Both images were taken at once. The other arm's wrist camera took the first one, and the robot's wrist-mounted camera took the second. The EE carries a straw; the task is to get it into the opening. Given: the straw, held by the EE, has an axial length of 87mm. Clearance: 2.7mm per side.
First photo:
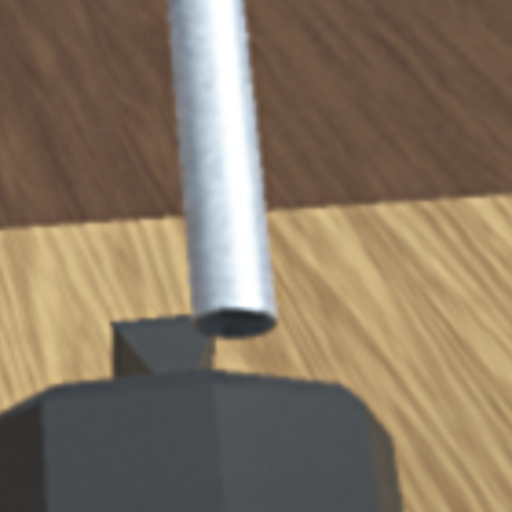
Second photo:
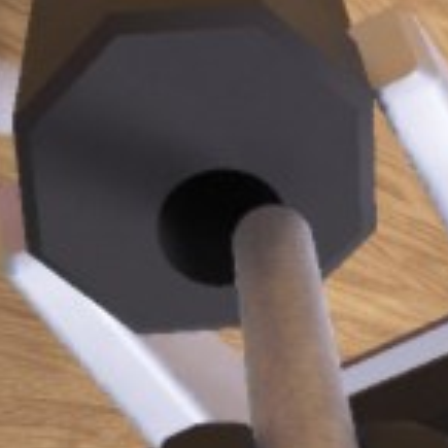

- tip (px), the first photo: (234, 323)
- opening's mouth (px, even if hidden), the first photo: (187, 402)
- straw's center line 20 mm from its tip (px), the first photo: (215, 116)
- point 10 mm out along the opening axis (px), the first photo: (176, 284)
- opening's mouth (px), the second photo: (222, 228)
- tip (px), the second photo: (272, 242)
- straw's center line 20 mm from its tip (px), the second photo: (286, 327)
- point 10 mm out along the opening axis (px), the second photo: (227, 277)
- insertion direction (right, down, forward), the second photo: [-0.01, -0.41, 0.91]
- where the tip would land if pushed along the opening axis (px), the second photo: (268, 211)
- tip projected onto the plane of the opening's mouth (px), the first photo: (243, 401)

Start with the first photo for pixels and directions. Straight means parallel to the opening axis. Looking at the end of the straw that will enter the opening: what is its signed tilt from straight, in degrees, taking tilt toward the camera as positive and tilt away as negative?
7°

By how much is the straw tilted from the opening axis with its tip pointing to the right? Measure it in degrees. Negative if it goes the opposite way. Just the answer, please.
-1

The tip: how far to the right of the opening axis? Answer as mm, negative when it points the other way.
4.7

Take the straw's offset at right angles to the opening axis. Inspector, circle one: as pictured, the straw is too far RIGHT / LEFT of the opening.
Right

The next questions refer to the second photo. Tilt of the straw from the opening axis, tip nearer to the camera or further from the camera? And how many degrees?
further, 7 deg

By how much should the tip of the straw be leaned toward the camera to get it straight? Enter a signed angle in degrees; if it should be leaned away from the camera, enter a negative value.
7°
